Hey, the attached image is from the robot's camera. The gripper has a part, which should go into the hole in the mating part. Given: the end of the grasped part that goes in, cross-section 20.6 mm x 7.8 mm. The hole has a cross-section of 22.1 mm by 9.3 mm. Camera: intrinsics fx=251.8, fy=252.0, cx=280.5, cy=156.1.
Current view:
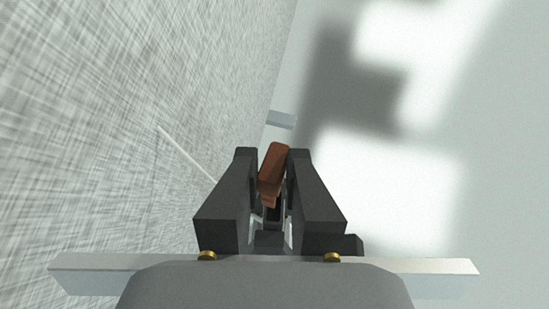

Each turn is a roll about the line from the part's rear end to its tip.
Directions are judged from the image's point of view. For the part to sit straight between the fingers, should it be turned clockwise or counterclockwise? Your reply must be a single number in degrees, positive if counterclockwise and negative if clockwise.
17

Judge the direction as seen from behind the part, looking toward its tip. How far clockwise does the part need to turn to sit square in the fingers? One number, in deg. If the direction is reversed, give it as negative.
-17

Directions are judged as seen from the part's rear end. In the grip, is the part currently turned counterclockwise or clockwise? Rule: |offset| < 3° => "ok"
clockwise

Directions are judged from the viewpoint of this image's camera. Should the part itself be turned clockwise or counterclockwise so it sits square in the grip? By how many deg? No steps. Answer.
counterclockwise, 17°

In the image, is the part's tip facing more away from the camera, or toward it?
away
